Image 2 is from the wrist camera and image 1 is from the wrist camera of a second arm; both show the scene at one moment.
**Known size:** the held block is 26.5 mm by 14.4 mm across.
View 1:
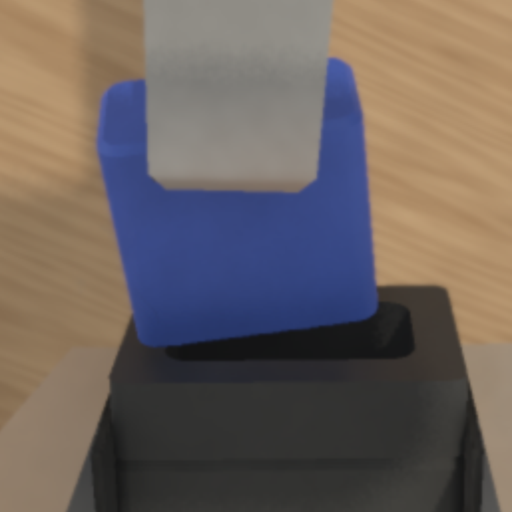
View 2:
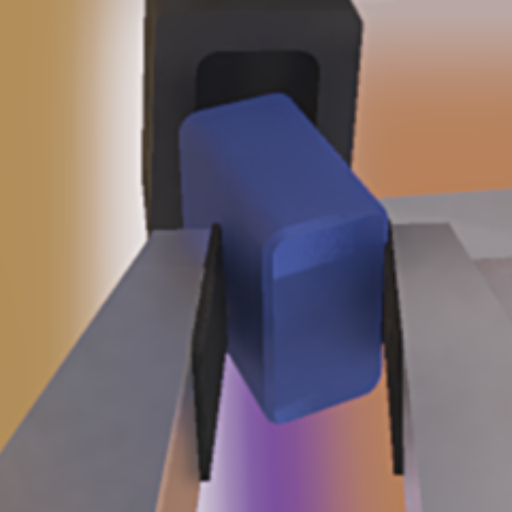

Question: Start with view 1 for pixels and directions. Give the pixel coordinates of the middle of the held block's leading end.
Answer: (256, 297)
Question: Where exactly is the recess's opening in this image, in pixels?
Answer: (291, 329)
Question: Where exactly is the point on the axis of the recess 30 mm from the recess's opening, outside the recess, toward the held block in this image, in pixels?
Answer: (286, 69)
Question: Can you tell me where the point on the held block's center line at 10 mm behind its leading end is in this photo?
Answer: (246, 226)
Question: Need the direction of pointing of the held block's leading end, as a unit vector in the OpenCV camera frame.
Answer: [0.07, 0.84, 0.54]
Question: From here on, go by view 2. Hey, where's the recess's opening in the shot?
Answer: (254, 151)
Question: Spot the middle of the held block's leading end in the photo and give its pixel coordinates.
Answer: (236, 191)
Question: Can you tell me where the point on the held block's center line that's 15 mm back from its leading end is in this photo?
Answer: (286, 261)
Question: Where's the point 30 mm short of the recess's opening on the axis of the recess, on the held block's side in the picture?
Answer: (290, 286)
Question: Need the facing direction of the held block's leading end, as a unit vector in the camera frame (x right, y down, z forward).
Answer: [-0.45, -0.41, 0.79]
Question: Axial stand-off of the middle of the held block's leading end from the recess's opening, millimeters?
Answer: 3 mm
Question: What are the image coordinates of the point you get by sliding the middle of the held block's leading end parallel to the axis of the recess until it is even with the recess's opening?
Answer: (233, 180)
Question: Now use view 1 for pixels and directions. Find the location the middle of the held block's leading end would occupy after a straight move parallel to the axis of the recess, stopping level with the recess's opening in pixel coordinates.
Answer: (257, 321)
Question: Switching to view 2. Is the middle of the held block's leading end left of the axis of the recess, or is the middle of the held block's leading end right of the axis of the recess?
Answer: Left
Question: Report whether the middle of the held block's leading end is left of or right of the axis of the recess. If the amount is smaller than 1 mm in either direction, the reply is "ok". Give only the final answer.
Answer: Left
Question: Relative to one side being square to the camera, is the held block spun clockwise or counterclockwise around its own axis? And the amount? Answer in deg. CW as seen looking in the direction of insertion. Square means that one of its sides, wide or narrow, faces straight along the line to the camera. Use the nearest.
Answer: 27° clockwise
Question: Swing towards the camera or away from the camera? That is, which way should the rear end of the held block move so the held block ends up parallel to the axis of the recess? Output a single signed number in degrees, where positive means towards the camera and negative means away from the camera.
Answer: +8
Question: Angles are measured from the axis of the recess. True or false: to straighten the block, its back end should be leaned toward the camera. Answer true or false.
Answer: true
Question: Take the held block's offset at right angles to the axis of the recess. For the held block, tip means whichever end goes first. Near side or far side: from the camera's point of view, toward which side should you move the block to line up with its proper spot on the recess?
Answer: Near side
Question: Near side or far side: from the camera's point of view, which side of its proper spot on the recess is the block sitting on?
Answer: Far side
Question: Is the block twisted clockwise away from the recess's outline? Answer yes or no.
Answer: No
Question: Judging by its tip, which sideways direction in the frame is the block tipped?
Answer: Left
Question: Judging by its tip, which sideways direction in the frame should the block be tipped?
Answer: Right
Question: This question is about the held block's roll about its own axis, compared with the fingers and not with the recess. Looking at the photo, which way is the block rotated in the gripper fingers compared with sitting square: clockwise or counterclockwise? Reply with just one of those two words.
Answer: clockwise
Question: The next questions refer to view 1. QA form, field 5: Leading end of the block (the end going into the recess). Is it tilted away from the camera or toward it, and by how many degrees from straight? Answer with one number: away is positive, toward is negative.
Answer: 16°
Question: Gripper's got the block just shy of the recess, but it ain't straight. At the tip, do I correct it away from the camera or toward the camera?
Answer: Toward
